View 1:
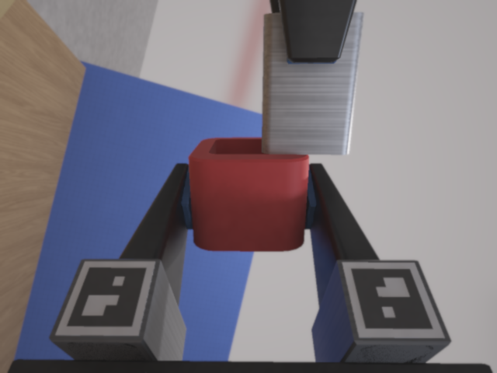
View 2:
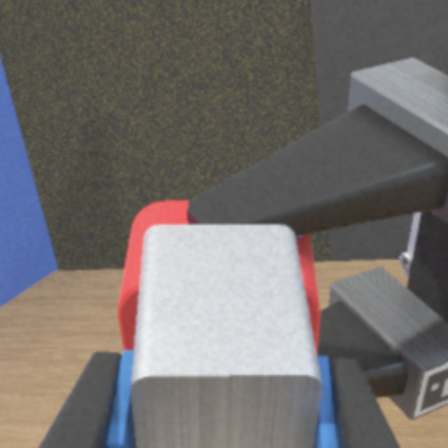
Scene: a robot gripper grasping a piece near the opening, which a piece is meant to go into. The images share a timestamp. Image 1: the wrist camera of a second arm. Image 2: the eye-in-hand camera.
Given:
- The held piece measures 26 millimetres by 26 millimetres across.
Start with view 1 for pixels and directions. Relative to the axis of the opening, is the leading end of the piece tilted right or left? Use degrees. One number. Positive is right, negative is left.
0
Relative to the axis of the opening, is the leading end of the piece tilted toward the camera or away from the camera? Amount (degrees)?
Away, 2°
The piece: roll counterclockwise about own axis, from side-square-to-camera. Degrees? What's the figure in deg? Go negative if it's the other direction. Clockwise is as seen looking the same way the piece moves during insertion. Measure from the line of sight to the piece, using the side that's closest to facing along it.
7
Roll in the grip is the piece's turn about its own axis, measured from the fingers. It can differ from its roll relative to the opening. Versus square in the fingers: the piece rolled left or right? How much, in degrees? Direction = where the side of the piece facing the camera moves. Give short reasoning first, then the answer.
Across its leading end, its midline runs from (261, 144) to (340, 144)
Square in the fingers, that would run from (261, 144) to (340, 144)
So it's rolled about 0°
Answer: 0°
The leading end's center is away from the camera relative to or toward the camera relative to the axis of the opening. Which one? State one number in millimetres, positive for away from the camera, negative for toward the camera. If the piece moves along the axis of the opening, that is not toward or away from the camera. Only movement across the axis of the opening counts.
-0.4
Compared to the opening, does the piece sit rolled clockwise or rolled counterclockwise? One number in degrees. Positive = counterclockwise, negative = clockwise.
-3
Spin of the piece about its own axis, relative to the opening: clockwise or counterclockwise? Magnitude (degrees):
Clockwise, 3°
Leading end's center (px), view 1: (301, 144)
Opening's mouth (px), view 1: (251, 145)
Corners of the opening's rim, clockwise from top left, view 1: (216, 139), (286, 138), (296, 154), (207, 154)
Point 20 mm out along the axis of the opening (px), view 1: (251, 83)
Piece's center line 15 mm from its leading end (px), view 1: (303, 97)
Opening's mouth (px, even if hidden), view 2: (212, 353)
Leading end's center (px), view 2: (218, 288)
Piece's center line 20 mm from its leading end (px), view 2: (222, 362)
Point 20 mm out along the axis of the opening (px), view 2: (210, 427)
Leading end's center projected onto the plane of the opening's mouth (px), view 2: (219, 285)
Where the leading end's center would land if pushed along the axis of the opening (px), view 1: (300, 146)
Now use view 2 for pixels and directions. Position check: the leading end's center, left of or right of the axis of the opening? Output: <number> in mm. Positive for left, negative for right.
-0.9
